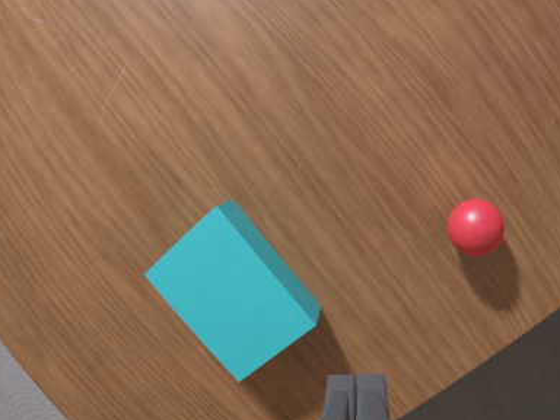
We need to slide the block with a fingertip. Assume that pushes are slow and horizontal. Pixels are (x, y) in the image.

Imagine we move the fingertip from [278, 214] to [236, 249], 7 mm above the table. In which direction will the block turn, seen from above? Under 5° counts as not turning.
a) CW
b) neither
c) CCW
c
